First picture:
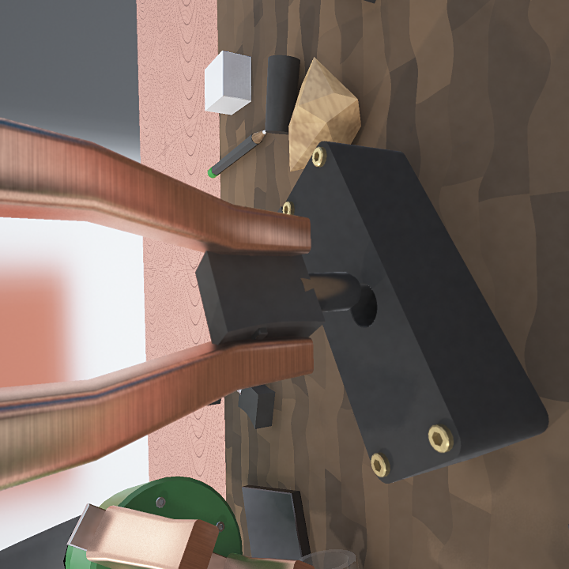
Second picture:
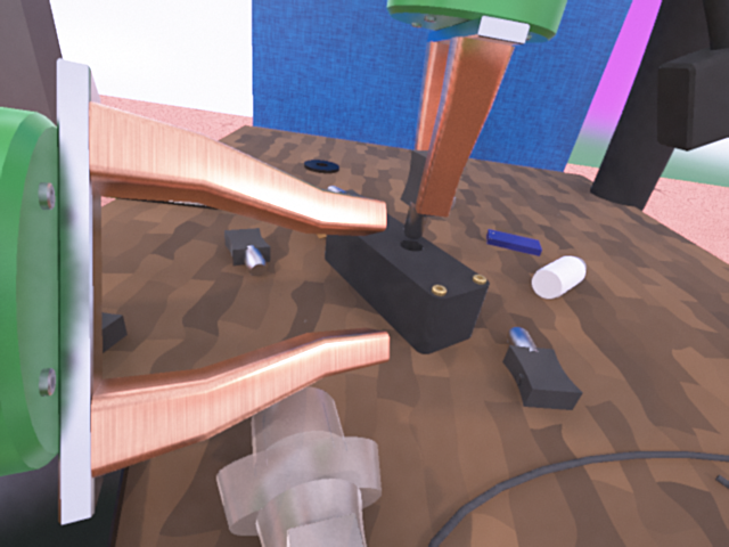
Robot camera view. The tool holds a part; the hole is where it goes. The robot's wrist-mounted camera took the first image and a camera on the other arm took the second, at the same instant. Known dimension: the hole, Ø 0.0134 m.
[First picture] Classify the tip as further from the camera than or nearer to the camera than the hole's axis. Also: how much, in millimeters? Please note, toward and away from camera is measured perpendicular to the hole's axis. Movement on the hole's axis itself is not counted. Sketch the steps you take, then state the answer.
The first picture: tip at [351, 290], hole at [362, 305]
The second picture: tip at [412, 235], hole at [411, 245]
Let g be the gap along the axis, d the offset away from the first picture's camera, and s the offset downward in the first picture
s ≈ -4.9 mm
In the first picture it looks 3.0 mm out along the axis: 0.8 g + 0.61 d + 0.01 s = 3.0
In the second picture it looks -1.0 mm across the axis (right is positive): -0.97 d + 0.26 s = -1.0
Solving: g = 4.0 mm, d = -0.3 mm
Answer: Nearer, 0.3 mm

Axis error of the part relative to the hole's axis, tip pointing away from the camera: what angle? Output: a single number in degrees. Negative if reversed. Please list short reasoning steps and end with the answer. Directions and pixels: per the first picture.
Tip at [351, 290]
30 mm back along its center line: [265, 296]
If it were straight, that would be at [263, 294]
The difference has a component of 1.8 px nearer to the camera
At about 1.54 px/mm, that's 1.8 / 1.54 = 1.2 mm
Its back end leans asin(1.2 / 30) = 2° that way, so its tip points further from the camera
Answer: 2

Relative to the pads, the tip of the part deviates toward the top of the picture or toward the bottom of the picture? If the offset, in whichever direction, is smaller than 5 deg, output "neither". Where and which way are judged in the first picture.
neither

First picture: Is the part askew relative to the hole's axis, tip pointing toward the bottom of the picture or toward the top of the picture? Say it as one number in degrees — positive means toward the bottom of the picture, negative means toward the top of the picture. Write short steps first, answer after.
Tip at [351, 290]
30 mm back along its center line: [265, 296]
If it were straight, that would be at [263, 294]
The difference has a component of 2.1 px toward the bottom of the picture
At about 3.64 px/mm, that's 2.1 / 3.64 = 0.6 mm
Its back end leans asin(0.6 / 30) = 1° that way, so its tip points toward the top of the picture
Answer: -1
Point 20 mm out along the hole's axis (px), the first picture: [307, 309]
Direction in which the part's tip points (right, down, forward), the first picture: [0.87, -0.05, 0.50]
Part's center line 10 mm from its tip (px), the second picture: [416, 220]
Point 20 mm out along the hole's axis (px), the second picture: [418, 213]
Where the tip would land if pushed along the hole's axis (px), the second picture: [410, 241]
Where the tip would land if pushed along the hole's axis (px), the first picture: [362, 290]

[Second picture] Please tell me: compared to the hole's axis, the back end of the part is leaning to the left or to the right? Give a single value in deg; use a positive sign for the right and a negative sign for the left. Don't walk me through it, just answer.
2

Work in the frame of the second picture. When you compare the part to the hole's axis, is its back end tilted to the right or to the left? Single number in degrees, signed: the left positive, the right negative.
-2
